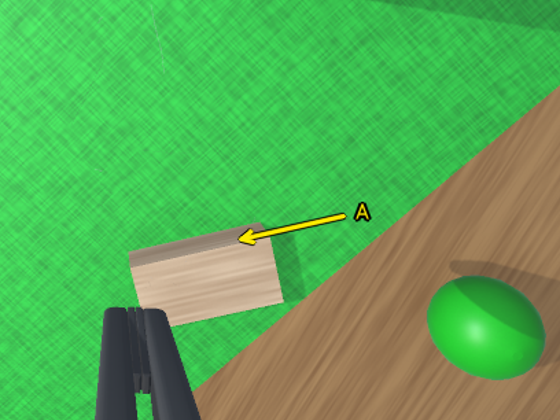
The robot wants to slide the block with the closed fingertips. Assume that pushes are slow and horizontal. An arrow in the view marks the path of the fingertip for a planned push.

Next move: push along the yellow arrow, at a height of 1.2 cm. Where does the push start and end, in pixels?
From (343, 216) to (241, 239)

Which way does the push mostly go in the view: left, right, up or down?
left

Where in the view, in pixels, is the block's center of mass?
(203, 276)

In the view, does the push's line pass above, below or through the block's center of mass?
Above it

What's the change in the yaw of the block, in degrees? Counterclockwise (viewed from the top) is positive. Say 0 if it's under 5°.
13
